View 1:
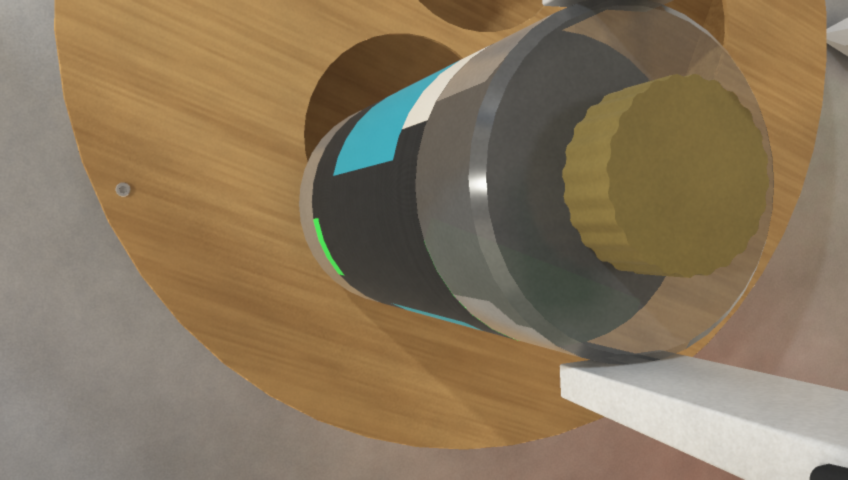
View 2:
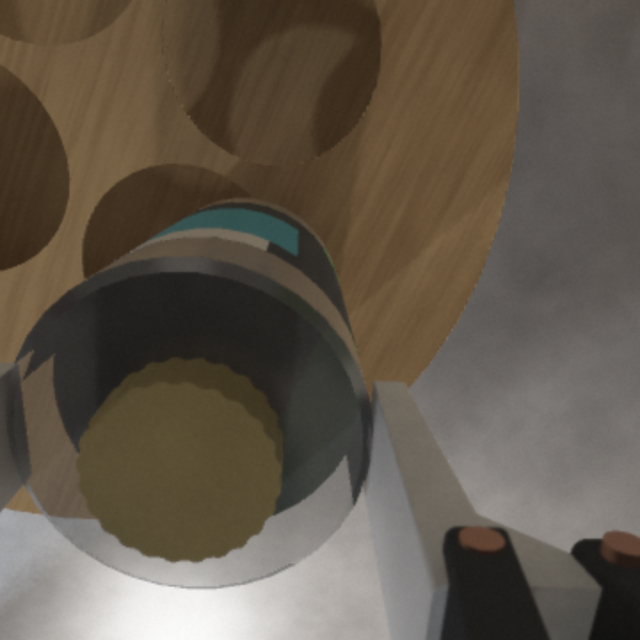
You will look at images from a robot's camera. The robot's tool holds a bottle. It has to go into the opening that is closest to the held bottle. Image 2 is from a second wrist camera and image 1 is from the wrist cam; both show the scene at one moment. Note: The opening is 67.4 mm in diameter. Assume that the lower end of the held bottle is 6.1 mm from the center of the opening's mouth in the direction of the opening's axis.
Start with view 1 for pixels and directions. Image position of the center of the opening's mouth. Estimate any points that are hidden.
(405, 137)
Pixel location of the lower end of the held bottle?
(394, 204)
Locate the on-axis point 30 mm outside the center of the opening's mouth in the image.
(437, 134)
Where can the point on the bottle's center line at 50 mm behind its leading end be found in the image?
(458, 198)
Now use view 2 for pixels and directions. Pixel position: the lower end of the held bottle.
(247, 293)
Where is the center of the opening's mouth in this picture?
(184, 268)
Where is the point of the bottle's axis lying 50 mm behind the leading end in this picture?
(233, 331)
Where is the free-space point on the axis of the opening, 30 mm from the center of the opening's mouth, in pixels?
(176, 290)
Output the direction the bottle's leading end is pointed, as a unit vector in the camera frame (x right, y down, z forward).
[-0.05, -0.39, 0.92]
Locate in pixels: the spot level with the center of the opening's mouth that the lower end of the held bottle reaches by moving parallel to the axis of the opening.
(247, 289)
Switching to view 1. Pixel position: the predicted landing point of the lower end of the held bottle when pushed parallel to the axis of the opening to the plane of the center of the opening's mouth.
(388, 203)
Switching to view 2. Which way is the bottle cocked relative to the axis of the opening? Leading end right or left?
right
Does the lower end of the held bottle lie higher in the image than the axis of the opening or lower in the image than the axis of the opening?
lower
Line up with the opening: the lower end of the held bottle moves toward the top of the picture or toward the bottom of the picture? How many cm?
up, 0.80 cm
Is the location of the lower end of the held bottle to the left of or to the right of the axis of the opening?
right
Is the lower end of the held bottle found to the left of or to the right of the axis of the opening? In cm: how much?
right, 2.11 cm
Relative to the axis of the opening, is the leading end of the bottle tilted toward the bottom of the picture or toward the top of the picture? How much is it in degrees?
down, 2.7°
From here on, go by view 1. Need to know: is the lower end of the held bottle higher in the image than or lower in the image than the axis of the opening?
lower
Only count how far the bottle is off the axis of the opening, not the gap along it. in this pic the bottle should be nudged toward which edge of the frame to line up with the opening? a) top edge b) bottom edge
a
